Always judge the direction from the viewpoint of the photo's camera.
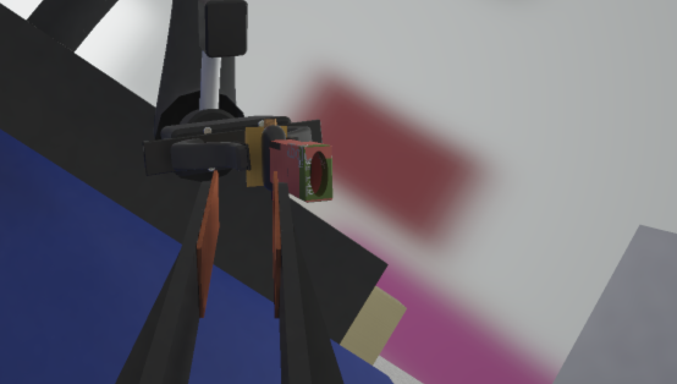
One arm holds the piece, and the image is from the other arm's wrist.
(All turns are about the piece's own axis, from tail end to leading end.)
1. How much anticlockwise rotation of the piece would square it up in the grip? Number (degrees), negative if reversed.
5

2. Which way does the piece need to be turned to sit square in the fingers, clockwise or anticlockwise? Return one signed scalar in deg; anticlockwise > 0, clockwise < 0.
5
